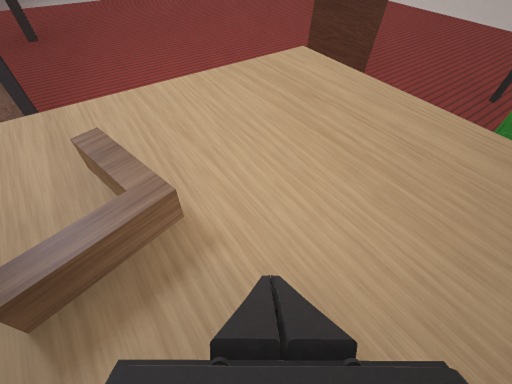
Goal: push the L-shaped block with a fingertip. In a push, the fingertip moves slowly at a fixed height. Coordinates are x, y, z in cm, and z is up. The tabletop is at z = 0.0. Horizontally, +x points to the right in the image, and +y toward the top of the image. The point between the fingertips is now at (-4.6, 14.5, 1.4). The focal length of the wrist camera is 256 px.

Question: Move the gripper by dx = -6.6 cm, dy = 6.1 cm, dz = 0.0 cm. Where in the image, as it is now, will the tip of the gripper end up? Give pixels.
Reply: (160, 188)

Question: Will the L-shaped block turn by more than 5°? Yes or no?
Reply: Yes

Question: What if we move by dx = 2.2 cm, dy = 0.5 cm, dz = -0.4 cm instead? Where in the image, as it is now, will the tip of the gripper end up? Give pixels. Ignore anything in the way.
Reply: (314, 279)

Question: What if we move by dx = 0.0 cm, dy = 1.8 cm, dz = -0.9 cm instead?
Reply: (267, 259)

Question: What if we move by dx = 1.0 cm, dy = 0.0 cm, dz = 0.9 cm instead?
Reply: (293, 277)
